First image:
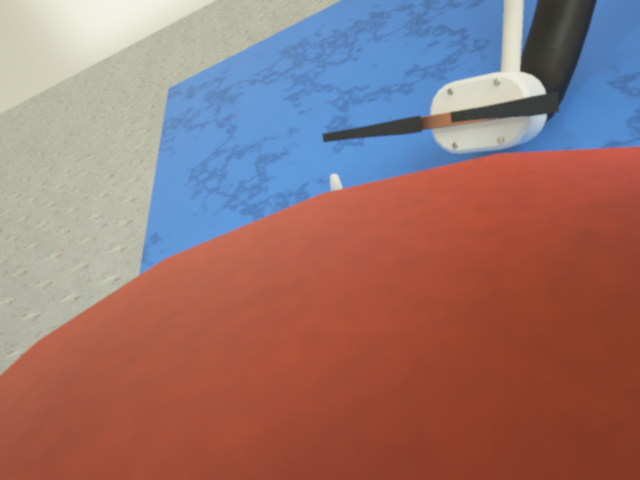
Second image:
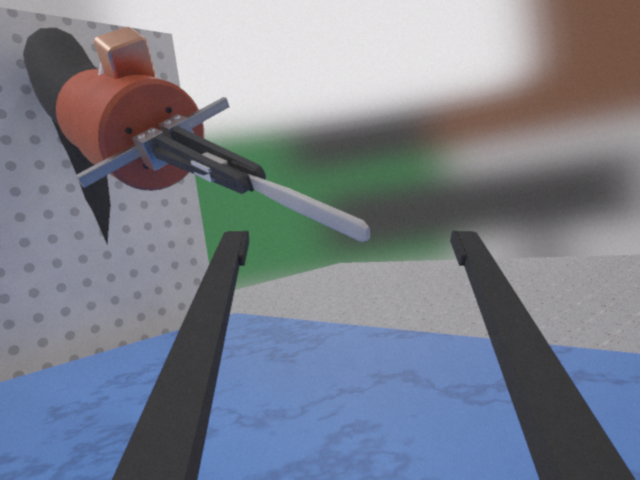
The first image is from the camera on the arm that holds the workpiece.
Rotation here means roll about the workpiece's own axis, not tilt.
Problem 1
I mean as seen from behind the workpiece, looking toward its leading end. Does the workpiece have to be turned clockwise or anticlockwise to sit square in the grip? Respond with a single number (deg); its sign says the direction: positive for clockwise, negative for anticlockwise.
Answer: +8
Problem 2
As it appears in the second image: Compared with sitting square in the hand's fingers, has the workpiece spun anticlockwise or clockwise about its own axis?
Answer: clockwise
